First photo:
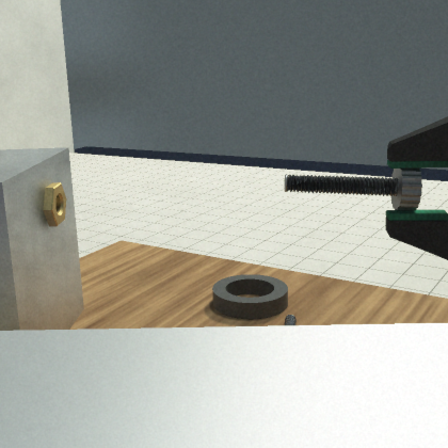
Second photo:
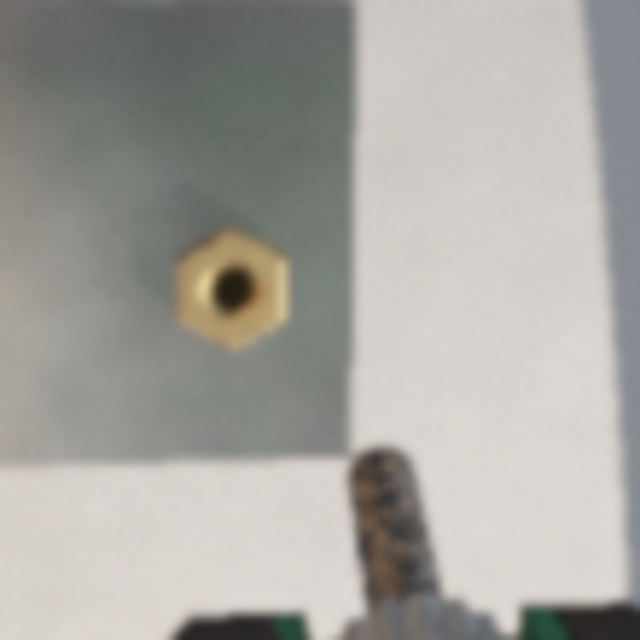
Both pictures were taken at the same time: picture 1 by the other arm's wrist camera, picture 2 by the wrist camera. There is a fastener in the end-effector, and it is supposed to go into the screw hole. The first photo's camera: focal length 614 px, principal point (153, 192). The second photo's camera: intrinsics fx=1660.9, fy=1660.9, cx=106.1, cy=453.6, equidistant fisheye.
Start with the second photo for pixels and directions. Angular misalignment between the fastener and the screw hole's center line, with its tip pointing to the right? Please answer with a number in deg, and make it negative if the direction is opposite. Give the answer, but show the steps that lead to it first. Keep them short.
Tip at (381, 474)
20 mm back along its center line: (401, 588)
If it were straight, that would be at (421, 577)
The difference has a component of 22.1 px to the left
At about 13.81 px/mm, that's 22.1 / 13.81 = 1.6 mm
Its back end leans asin(1.6 / 20) = 5° that way, so its tip points to the right
=> 5
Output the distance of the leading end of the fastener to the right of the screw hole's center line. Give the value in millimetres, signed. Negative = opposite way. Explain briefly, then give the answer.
Tip at (381, 474), screw hole at (232, 291)
Gap along the axis ≈ 77.5 mm
Pushed straight in, it lands at (289, 247)
Its miss has a component of 67.7 px to the right
Scale that way ≈ 7.83 px/mm
Offset = 67.7 / 7.83 = 8.6 mm
=> 8.6
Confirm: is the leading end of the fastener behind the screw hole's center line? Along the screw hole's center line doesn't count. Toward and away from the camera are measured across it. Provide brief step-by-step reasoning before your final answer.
The second photo: tip at (381, 474), screw hole at (232, 291)
The first photo: tip at (284, 182), screw hole at (59, 204)
Let g be the gap along the axis, d the offset away from the second photo's camera, and s the offset to the right in the second photo
s ≈ 8.6 mm
In the second photo it looks 17.7 mm out along the axis: 0.28 g + 0.96 d - 0.07 s = 17.7
In the first photo it looks 70.5 mm out along the axis: 0.94 g + 0.29 d - 0.18 s = 70.5
Solving: g = 77.8 mm, d = -3.6 mm
=> No
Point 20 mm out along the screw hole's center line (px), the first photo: (114, 203)
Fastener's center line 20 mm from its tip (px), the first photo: (350, 185)
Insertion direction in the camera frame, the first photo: [-0.98, 0.02, 0.19]
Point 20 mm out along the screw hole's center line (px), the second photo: (243, 337)
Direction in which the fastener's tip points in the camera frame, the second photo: [0.07, -0.40, 0.91]
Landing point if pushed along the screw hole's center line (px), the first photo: (52, 187)
